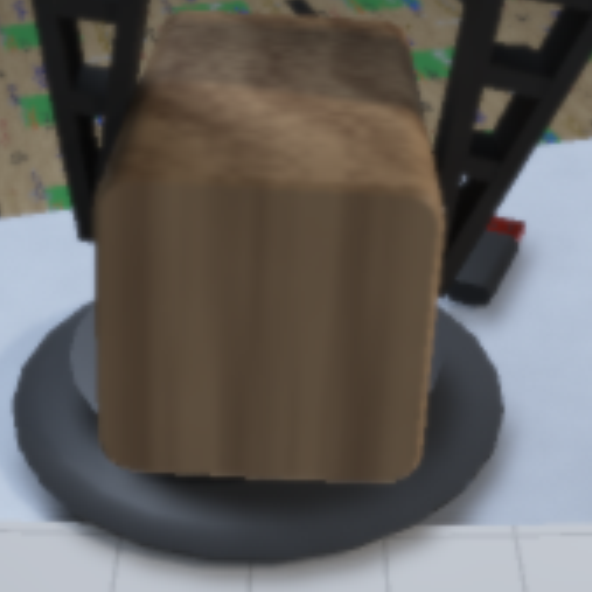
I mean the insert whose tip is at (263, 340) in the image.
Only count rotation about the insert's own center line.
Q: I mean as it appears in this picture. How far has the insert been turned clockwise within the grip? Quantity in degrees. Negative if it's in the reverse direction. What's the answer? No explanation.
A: -7
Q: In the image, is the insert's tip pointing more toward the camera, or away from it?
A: toward
